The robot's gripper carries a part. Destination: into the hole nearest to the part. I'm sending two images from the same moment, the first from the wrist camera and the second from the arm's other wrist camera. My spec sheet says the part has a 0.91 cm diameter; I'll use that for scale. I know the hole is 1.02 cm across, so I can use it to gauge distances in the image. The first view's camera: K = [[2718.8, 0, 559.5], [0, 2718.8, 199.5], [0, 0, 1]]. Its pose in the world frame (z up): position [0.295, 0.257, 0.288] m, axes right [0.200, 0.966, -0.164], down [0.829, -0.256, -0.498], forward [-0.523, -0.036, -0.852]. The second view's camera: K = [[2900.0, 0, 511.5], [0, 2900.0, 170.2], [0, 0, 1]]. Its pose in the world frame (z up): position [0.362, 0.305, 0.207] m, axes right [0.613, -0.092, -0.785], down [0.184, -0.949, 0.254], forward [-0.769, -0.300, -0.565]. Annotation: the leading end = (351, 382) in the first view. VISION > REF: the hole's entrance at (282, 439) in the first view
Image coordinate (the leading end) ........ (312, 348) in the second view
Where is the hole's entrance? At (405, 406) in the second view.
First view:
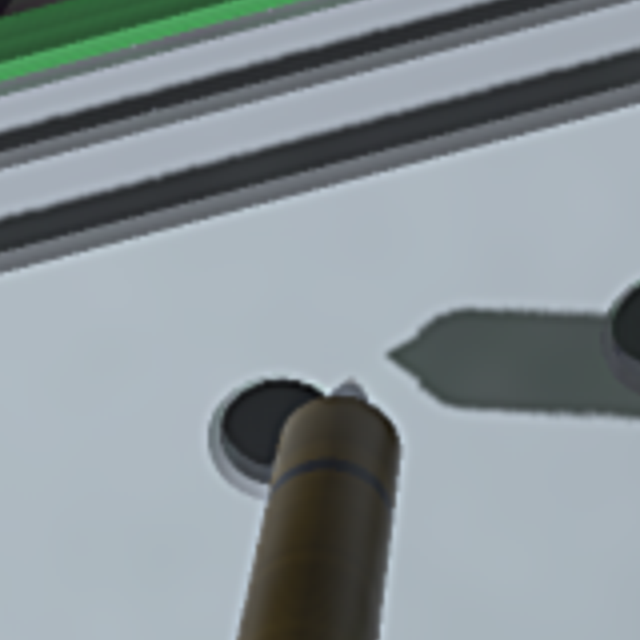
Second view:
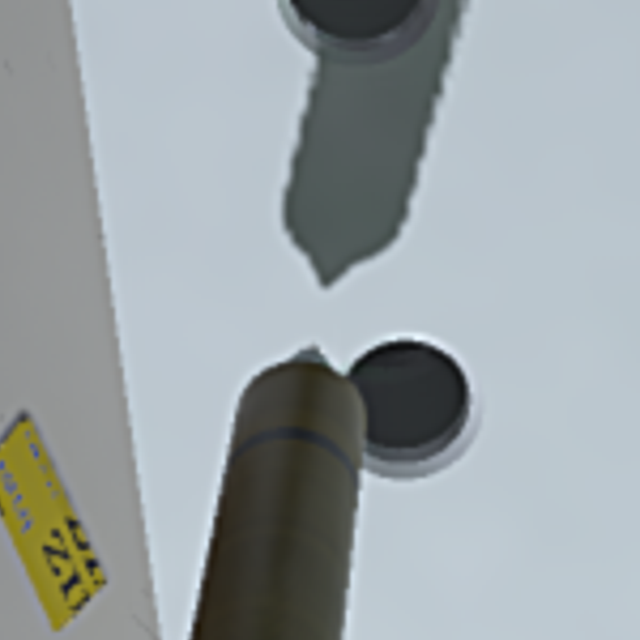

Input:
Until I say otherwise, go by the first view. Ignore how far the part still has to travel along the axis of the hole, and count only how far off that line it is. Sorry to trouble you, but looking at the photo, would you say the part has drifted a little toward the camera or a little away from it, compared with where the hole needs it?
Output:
toward

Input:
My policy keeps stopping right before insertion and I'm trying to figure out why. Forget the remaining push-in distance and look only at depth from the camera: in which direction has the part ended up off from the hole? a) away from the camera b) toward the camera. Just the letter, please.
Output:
b
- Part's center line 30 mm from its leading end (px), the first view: (320, 566)

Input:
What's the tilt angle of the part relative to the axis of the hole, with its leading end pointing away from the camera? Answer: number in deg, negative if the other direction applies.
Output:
4.6

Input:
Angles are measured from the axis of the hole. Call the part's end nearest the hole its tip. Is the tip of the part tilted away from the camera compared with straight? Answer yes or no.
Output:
yes
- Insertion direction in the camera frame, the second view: [-0.10, -0.29, 0.95]
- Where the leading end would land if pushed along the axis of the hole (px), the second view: (310, 322)
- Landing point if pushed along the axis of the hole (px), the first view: (351, 348)
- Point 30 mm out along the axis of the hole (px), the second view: (432, 573)

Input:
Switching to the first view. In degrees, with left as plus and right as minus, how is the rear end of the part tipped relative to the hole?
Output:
+4.8°

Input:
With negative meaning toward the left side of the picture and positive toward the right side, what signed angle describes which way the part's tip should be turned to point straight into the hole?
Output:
-4.8°
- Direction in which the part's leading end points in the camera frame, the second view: [0.00, -0.36, 0.93]

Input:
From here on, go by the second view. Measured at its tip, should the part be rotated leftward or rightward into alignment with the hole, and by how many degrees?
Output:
Leftward, 5.8°

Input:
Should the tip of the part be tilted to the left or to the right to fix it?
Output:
The tip should be tilted to the left.
